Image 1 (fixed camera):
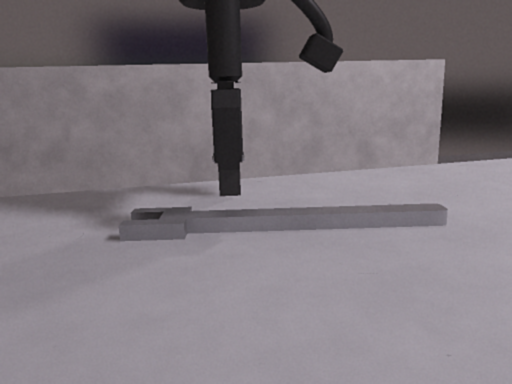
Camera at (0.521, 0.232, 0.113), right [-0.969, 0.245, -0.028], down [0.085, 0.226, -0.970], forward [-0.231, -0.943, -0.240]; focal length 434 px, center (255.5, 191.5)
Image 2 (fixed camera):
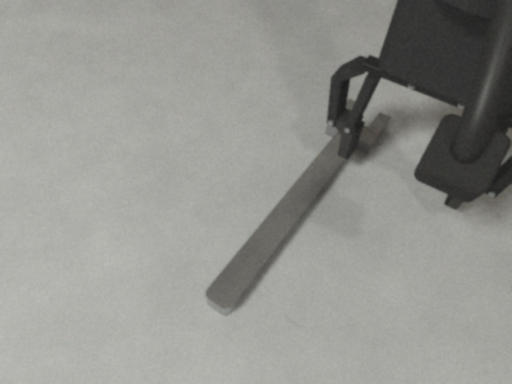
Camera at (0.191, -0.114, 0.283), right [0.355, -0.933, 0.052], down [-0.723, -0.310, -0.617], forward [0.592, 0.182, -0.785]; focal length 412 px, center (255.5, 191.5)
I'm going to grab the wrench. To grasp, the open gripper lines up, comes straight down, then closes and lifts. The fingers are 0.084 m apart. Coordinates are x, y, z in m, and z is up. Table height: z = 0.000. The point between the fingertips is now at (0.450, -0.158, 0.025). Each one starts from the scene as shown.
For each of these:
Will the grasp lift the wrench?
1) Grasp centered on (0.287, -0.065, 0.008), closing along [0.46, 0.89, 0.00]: No.
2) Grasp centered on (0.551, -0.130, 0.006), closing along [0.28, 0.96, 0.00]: No.
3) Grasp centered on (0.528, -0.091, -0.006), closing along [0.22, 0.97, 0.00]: No.
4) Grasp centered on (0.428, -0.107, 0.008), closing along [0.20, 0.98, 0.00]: Yes.
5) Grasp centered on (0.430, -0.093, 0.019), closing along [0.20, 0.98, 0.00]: No.
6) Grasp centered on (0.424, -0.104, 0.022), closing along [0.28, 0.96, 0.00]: No.
